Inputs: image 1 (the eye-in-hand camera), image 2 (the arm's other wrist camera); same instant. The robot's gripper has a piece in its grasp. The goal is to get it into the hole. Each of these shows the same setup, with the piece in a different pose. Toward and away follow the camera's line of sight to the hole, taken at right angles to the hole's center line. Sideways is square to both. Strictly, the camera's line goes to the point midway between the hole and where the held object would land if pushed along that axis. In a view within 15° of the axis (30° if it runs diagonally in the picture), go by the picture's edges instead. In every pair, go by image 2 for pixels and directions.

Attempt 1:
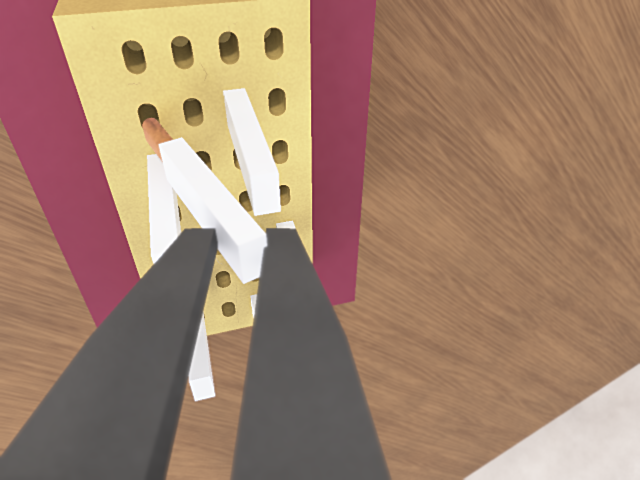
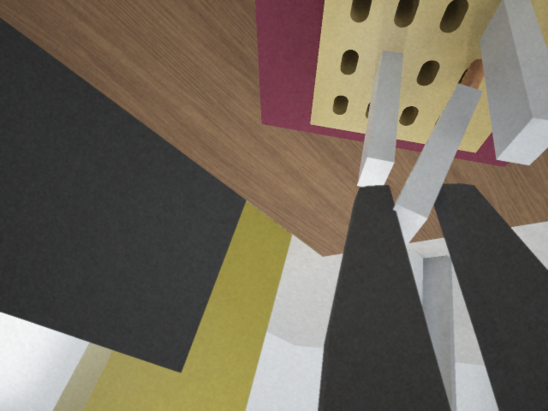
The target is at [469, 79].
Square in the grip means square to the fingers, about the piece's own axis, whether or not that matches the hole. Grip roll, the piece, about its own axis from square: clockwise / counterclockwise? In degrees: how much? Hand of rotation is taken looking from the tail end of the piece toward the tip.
clockwise, 1 deg

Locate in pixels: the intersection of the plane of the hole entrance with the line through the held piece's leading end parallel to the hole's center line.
[475, 69]

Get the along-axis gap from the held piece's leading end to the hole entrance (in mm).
1.1 mm

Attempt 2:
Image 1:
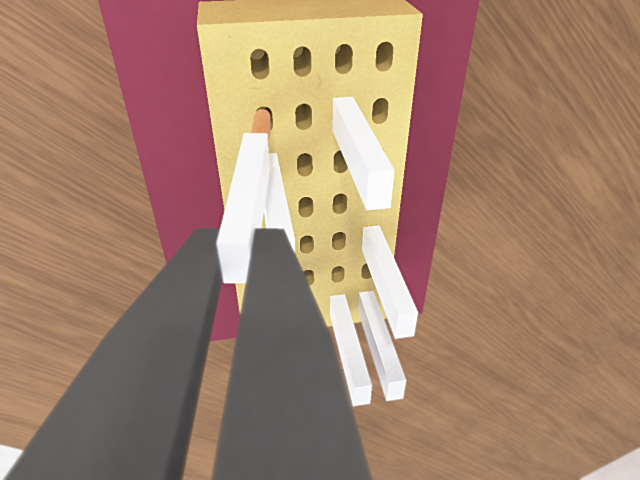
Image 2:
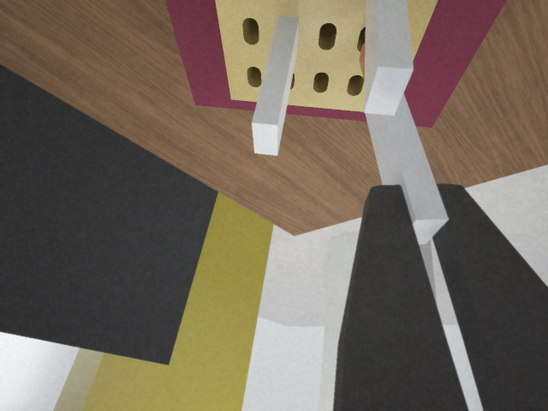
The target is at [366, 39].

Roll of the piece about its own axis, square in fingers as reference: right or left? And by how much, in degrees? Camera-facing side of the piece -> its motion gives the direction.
0 deg

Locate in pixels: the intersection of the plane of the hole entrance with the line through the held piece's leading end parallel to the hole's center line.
[367, 44]

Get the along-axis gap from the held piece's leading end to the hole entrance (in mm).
3.7 mm

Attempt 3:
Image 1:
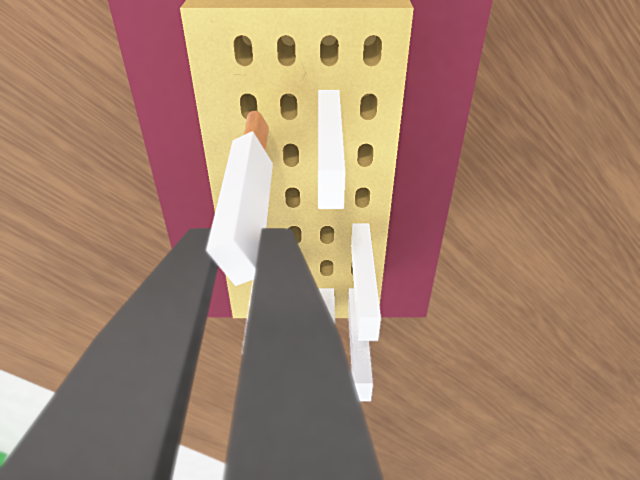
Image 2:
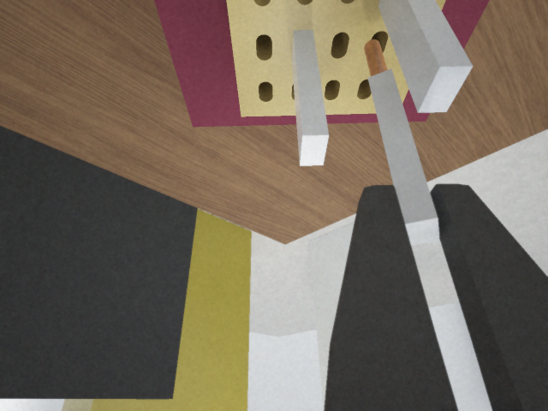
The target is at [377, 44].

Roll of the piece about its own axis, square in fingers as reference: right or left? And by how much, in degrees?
left, 25 deg

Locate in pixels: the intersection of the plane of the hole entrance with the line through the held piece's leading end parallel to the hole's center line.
[369, 39]

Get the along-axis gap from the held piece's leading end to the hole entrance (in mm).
5.9 mm

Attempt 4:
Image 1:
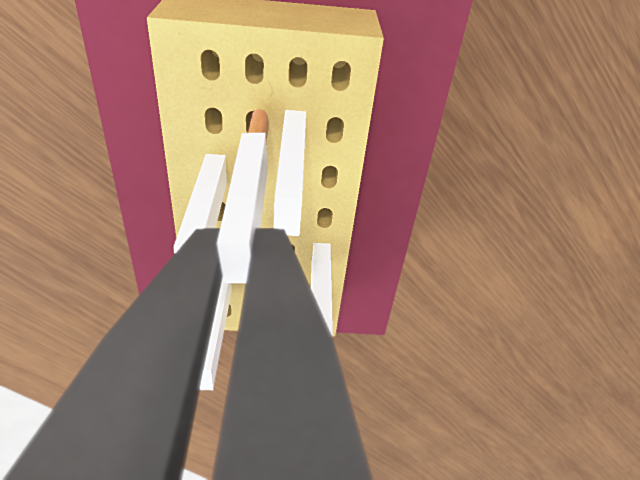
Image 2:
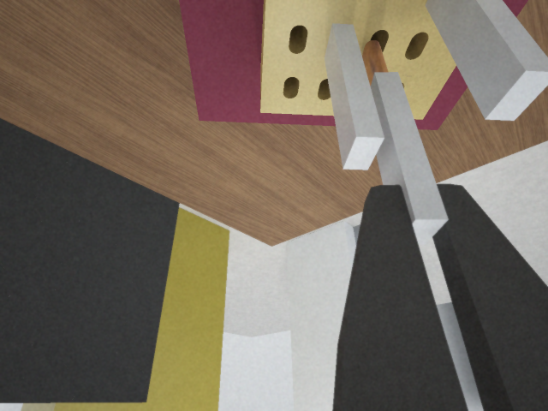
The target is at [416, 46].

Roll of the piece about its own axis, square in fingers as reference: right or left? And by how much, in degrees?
0 deg

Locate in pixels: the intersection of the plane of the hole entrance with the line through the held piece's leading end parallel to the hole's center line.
[369, 49]

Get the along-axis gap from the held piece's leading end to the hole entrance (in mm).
1.3 mm
